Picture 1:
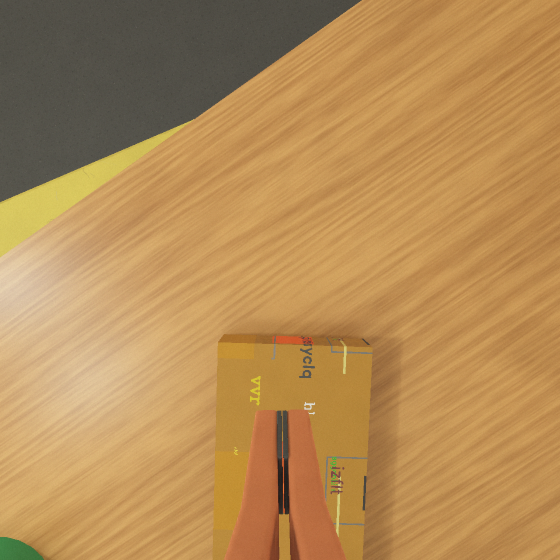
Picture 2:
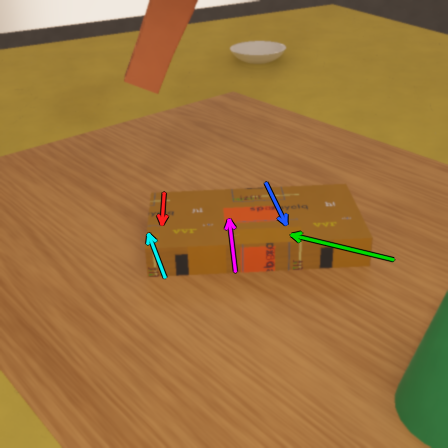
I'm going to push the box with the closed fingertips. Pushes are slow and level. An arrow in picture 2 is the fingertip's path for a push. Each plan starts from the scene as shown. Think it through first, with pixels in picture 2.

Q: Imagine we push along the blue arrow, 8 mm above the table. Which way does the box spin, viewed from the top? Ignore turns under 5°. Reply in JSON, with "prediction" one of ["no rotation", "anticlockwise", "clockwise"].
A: Center of mass: (253, 227)
Path: (266, 183) to (285, 223)
Looking along the push, its line passes 26 mm left of the center of mass.
Pushing on the left turns it clockwise.
Answer: {"prediction": "clockwise"}

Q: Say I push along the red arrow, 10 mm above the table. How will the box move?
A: Center of mass: (253, 227)
Path: (164, 193) to (162, 223)
Looking along the push, its line passes 70 mm right of the center of mass.
Pushing on the right turns it counterclockwise.
Answer: It slides, and turns counterclockwise by about 20° (seen from above).
